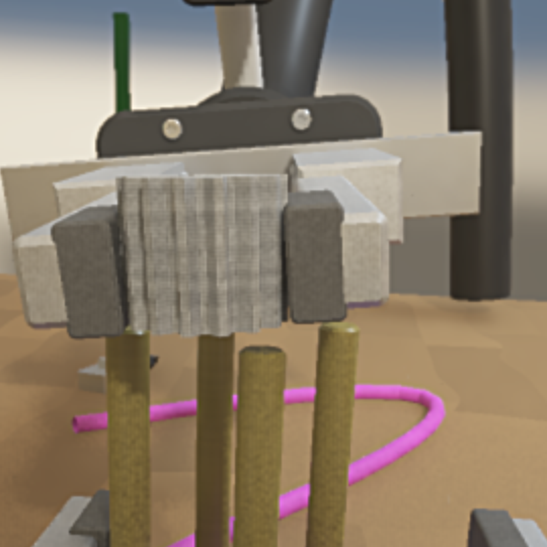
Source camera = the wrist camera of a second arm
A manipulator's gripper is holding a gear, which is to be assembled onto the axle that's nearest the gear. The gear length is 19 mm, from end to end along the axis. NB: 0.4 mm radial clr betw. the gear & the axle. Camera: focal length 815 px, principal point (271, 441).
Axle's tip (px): (262, 349)
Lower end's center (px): (207, 320)
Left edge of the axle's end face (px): (242, 348)
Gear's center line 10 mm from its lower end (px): (204, 246)
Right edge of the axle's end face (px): (282, 350)
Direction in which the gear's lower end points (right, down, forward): [0.01, 0.95, 0.33]
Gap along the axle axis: 0.44 cm
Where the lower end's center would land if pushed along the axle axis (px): (207, 352)
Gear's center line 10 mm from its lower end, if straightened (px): (209, 246)
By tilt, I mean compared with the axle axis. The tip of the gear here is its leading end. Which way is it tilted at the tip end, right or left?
right
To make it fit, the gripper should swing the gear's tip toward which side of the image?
Left
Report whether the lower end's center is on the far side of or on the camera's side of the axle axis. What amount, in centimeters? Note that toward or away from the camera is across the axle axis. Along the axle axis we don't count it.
0.30 cm to the camera's side
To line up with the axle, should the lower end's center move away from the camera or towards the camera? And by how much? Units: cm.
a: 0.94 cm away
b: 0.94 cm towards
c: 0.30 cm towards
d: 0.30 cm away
d
